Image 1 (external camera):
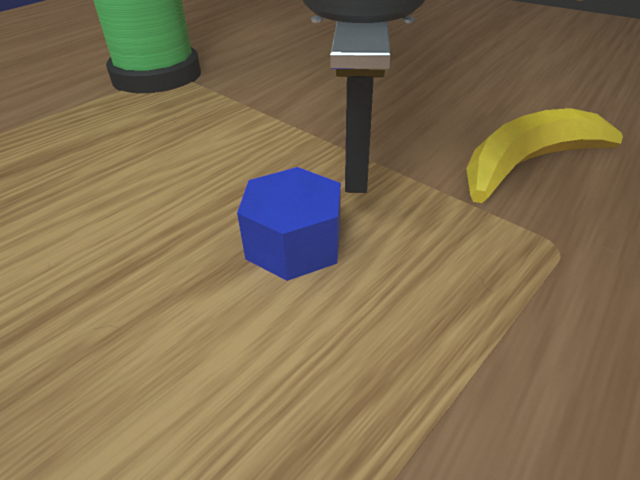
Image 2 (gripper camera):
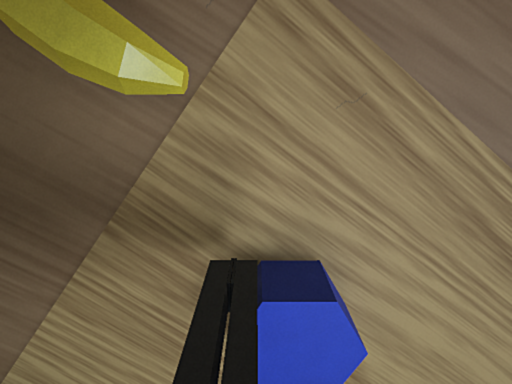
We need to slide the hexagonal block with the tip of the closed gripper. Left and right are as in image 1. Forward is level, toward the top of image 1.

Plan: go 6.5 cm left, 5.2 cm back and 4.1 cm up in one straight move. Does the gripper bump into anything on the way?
Yes
